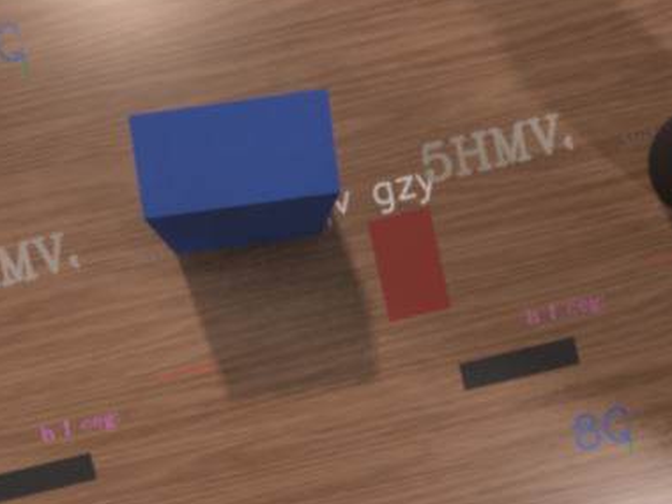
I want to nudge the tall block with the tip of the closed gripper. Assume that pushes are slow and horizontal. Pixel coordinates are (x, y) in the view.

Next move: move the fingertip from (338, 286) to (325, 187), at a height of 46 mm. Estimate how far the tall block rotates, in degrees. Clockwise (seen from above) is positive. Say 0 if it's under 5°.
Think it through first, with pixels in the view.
In the view, it goes mostly up.
The center of mass is at (239, 184). Projected to the push's height, it's at (239, 179).
The push's line passes right of the center of mass.
Pushing up, right of the center of mass, turns it counterclockwise.
Answer: -19
